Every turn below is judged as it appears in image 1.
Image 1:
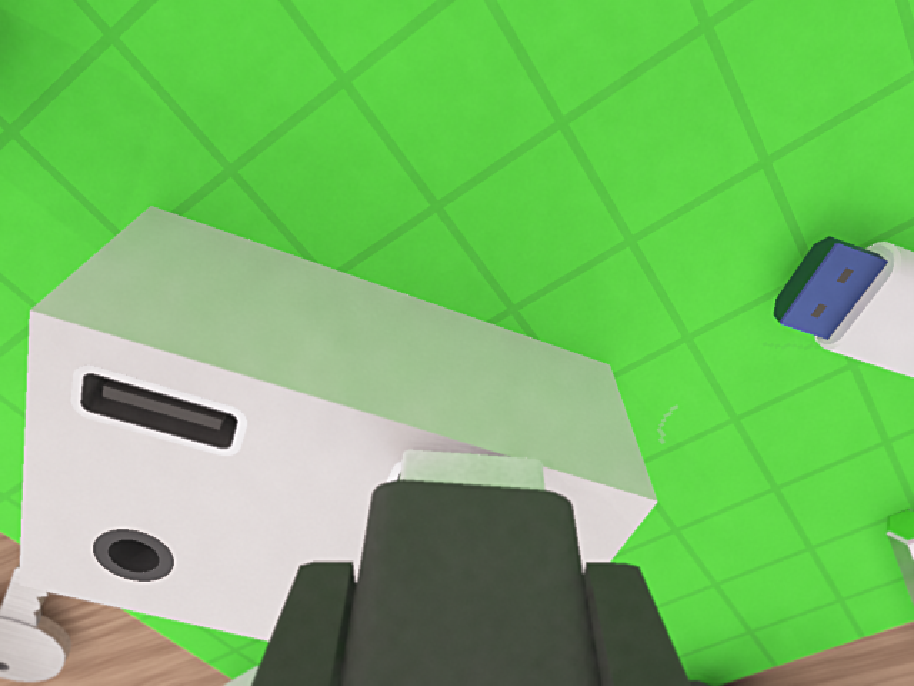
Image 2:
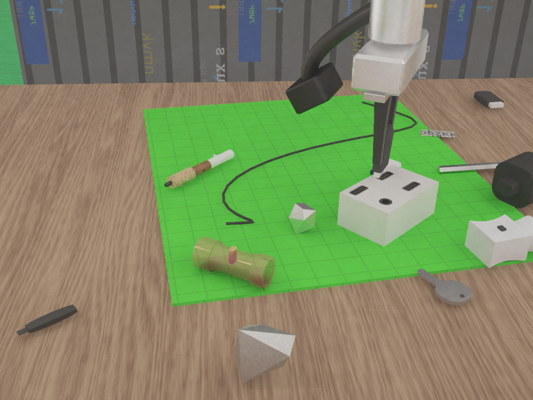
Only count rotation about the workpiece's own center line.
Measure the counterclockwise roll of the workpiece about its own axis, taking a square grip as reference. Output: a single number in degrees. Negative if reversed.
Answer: -5

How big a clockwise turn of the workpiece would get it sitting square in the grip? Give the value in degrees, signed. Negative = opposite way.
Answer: -5

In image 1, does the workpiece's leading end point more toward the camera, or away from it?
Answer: Away
